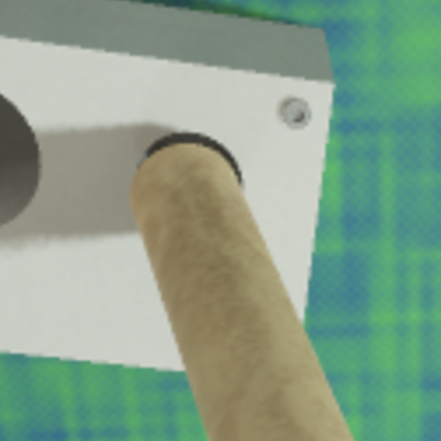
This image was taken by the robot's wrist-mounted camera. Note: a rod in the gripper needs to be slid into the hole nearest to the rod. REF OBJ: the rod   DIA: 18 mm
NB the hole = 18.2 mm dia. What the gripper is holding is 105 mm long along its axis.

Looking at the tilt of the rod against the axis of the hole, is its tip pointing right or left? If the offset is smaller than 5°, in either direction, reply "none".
Left

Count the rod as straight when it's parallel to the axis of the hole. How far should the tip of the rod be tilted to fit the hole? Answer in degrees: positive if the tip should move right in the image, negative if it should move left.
+15°

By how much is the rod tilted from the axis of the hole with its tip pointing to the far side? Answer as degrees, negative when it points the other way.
-9

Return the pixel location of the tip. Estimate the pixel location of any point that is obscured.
(182, 189)

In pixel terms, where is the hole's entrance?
(189, 186)

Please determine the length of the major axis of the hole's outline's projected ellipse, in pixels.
110 px

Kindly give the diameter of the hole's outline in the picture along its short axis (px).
103 px

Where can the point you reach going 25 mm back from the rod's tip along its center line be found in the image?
(213, 269)

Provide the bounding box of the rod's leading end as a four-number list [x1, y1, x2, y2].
[137, 147, 227, 229]

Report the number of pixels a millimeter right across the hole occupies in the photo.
6.0

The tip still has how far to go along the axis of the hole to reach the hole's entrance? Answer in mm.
4.4 mm

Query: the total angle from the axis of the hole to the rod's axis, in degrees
18°
